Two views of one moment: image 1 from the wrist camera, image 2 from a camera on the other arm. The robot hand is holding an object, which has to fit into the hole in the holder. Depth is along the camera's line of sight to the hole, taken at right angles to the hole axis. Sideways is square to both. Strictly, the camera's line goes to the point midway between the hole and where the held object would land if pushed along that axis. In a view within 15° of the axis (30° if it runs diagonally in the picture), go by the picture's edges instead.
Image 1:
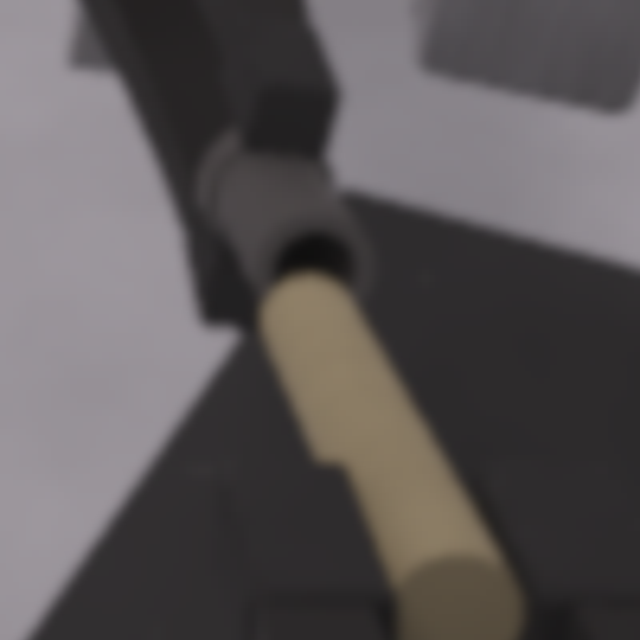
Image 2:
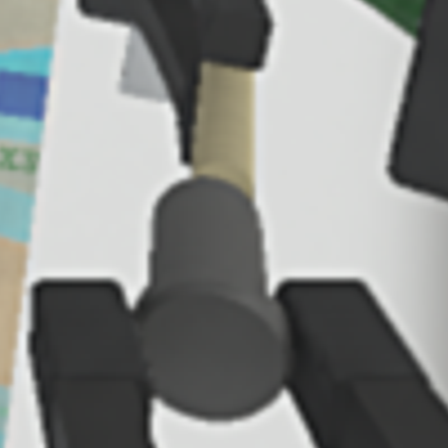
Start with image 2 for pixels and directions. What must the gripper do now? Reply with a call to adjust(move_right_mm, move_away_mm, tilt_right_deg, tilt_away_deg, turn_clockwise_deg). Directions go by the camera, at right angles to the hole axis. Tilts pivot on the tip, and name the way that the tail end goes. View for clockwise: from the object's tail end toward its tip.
adjust(-2.0, -5.5, -2, -3, 0)
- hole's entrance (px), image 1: [314, 270]
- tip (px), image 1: [308, 320]
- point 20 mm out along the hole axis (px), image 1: [368, 363]
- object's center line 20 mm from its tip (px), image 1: [358, 420]
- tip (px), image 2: [222, 193]
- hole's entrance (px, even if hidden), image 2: [206, 225]
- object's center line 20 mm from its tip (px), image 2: [225, 131]
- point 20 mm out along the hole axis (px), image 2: [204, 145]
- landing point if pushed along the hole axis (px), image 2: [225, 269]
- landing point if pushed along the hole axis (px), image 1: [266, 242]
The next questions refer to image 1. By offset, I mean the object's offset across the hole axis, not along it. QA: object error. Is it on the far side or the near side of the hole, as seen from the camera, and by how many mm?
Near side, 5.1 mm
